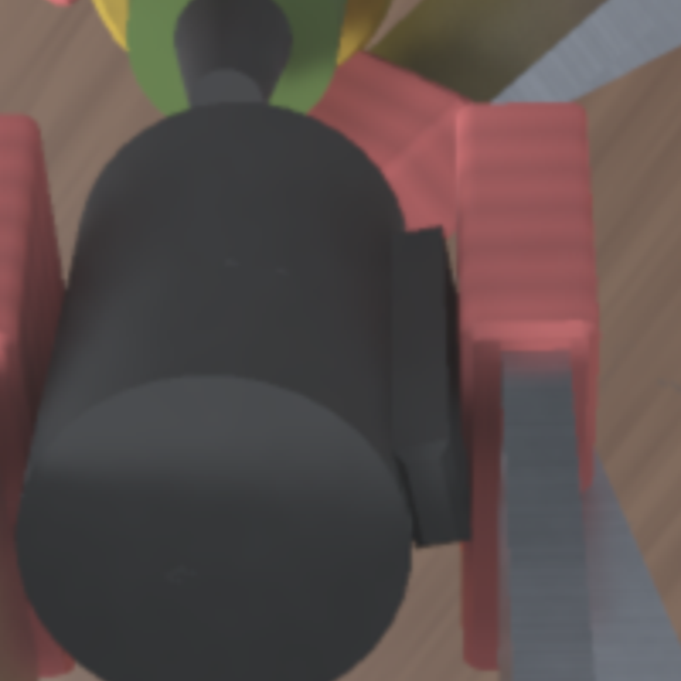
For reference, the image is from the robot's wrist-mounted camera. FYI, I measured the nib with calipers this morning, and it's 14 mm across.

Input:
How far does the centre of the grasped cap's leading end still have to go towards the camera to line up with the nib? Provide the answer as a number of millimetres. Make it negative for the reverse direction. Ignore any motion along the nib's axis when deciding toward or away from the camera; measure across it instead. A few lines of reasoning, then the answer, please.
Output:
Leading end at [243, 254], nib at [226, 104]
Gap along the axis ≈ 15.8 mm
Pushed straight on, it lands at [253, 132]
Its miss has a component of 25.0 px away from the camera
Scale that way ≈ 16.65 px/mm
Offset = 25.0 / 16.65 = 1.5 mm
=> 1.5
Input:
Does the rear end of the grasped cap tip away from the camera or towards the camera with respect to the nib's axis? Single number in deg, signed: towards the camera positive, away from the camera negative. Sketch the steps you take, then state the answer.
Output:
If it were straight, the grasped cap would be seen about 26° from end-on
It's seen about 26° from end-on
Its rear end leans 26 - 26 = 0°
=> 0
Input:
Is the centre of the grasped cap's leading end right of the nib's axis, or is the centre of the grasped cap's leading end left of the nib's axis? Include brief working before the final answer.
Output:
Leading end at [243, 254], nib at [226, 104]
Gap along the axis ≈ 15.8 mm
Pushed straight on, it lands at [253, 132]
Its miss has a component of 29.9 px right
Scale that way ≈ 17.88 px/mm
Offset = 29.9 / 17.88 = 1.7 mm
=> Right
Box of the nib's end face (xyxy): [188, 69, 263, 139]
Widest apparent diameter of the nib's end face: 75 px
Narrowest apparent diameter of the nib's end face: 69 px
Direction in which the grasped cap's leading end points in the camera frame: [0.02, -0.54, 0.84]
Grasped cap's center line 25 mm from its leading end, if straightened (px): [223, 498]
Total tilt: 1 degree
